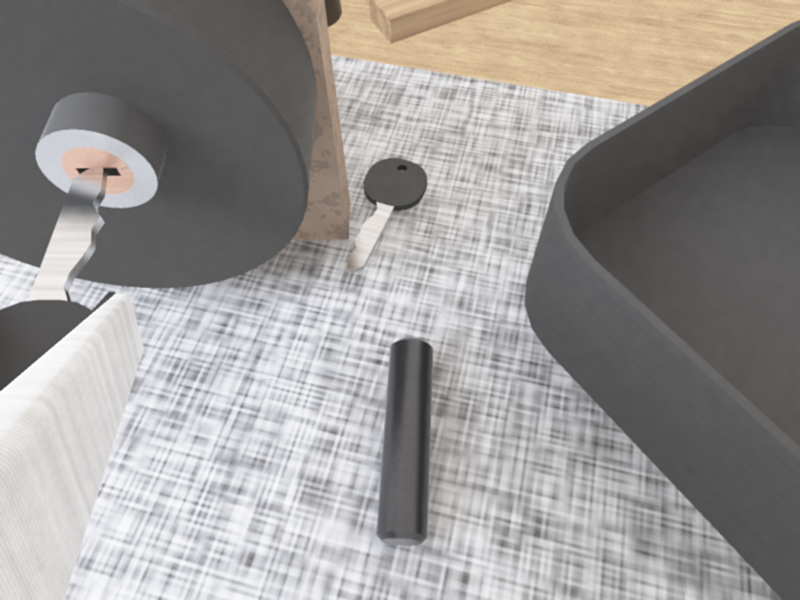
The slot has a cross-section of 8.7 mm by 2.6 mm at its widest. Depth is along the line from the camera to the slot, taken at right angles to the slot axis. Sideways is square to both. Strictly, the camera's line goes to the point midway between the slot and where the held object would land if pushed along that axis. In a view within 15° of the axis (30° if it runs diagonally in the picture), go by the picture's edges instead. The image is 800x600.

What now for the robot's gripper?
Move the held key 0.7 mm further from the camera. Then slide it straight in.
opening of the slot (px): [98, 171]
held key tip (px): [99, 170]
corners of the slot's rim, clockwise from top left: [75, 167], [116, 167], [121, 175], [80, 176]
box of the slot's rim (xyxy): [75, 167, 121, 176]
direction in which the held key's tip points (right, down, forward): [-0.01, -0.86, 0.51]
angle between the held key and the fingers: 31 deg
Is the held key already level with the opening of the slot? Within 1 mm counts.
yes
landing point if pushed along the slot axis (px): [99, 170]
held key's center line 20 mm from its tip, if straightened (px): [72, 246]
